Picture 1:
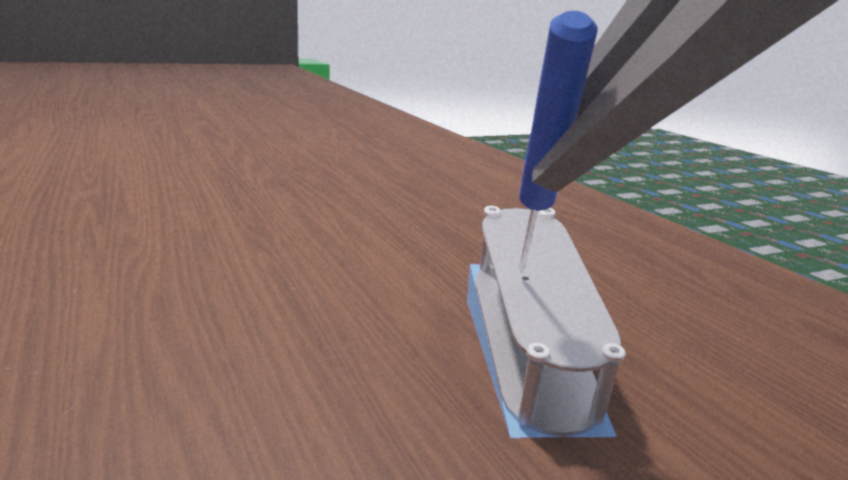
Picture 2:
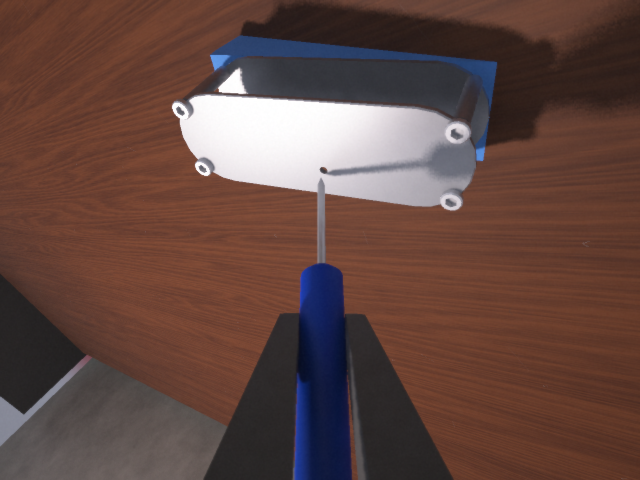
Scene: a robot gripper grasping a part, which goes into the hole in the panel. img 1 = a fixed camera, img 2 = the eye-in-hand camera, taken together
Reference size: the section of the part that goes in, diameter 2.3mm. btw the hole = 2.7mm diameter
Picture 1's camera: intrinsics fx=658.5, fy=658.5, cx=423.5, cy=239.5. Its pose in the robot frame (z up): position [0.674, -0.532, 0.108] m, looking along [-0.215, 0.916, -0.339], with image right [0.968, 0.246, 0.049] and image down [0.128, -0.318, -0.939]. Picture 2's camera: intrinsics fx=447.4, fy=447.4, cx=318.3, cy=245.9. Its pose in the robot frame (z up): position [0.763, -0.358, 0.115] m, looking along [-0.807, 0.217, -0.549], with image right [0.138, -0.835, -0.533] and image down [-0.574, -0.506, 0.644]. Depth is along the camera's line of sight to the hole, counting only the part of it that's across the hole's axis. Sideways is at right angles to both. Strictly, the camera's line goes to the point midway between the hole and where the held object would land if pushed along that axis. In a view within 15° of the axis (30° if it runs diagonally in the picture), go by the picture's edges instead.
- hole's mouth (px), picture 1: [525, 278]
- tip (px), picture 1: [520, 273]
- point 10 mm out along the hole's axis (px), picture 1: [529, 254]
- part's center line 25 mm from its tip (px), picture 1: [530, 228]
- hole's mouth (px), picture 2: [323, 170]
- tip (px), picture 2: [321, 178]
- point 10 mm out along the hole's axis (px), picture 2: [311, 189]
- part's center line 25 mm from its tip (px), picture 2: [321, 234]
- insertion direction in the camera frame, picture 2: [0.37, -0.69, 0.62]
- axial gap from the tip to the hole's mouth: 0.18 cm
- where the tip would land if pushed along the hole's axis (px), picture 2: [323, 174]
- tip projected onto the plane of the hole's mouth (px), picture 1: [520, 277]
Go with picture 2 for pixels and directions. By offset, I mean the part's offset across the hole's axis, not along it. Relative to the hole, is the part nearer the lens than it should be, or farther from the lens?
Farther
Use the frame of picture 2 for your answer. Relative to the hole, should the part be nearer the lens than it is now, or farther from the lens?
Nearer
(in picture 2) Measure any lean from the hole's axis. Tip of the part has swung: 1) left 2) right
1
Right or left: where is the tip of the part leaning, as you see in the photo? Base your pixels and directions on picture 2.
left
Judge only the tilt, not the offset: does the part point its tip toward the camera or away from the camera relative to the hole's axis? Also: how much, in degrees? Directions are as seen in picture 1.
22 deg away
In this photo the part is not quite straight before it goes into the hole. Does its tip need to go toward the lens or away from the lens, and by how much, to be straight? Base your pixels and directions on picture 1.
Toward the lens, 22°
